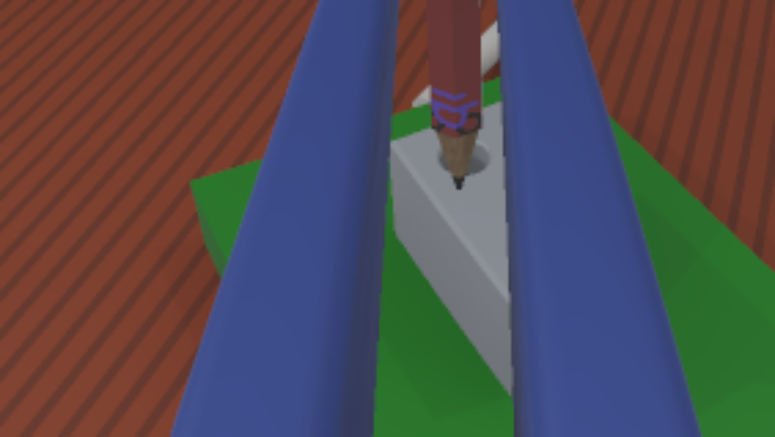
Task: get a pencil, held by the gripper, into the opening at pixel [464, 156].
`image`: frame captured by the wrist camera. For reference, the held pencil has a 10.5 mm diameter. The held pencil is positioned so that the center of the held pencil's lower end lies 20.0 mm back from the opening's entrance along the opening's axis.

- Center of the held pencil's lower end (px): (459, 187)
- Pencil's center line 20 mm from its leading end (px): (456, 111)
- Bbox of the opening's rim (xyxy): [440, 139, 489, 173]
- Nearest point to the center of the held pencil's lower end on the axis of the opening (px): (463, 90)
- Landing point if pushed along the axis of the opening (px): (460, 253)

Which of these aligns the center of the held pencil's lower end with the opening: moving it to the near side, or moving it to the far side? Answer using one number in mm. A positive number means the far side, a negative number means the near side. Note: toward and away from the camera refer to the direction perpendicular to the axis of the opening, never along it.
29.7

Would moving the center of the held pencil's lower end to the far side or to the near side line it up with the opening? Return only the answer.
Far side

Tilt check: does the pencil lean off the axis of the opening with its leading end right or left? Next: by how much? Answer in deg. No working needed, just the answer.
0 degrees

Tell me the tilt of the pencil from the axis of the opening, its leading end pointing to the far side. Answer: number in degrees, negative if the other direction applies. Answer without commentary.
-1
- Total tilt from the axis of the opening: 1 degree
